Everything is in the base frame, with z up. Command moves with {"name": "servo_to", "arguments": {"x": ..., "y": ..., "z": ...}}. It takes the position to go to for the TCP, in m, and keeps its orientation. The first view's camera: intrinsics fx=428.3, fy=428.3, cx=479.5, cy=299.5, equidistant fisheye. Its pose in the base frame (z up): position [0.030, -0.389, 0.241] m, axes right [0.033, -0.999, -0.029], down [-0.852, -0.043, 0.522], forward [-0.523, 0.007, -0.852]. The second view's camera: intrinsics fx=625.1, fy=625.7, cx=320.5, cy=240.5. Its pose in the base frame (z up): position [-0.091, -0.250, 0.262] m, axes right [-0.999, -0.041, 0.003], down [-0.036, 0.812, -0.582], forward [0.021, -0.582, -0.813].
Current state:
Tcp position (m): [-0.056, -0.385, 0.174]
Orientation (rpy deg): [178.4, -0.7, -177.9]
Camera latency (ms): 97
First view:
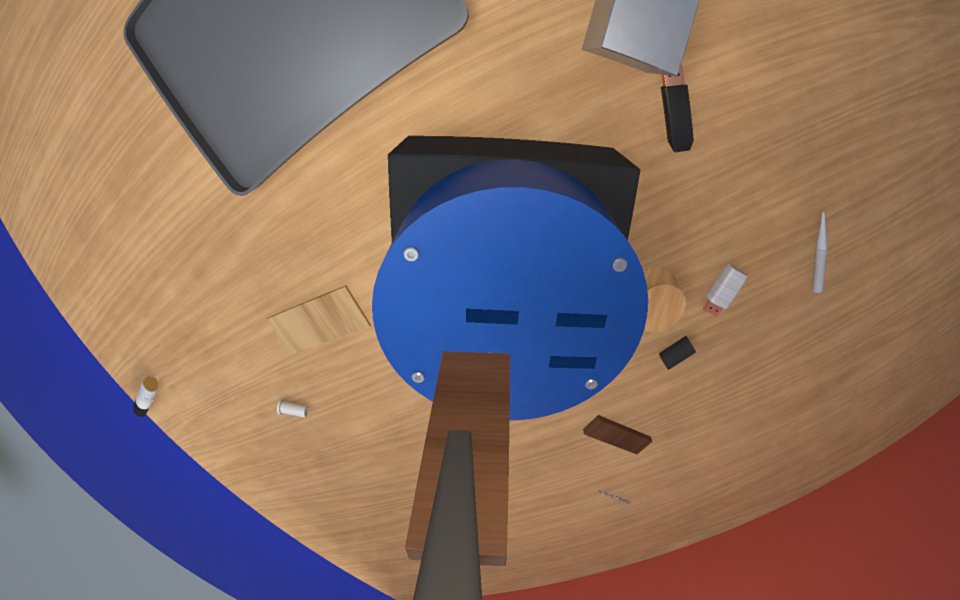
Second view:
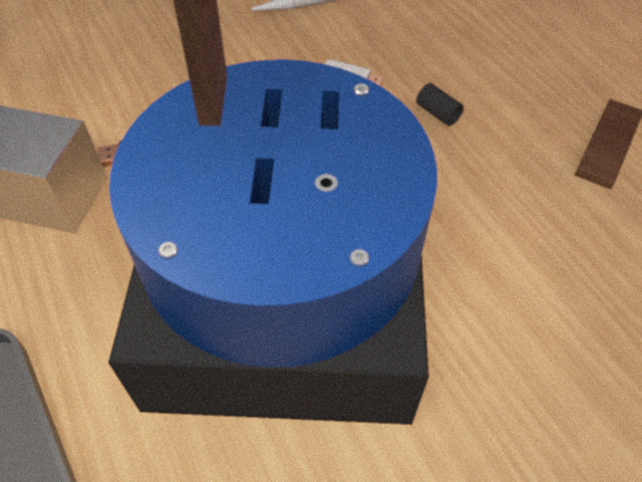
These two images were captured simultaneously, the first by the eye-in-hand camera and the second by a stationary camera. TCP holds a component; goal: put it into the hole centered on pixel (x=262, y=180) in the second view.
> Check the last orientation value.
[178.4, -0.7, -177.9]
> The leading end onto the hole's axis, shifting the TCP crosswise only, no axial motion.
{"name": "servo_to", "arguments": {"x": -0.067, "y": -0.390, "z": 0.174}}
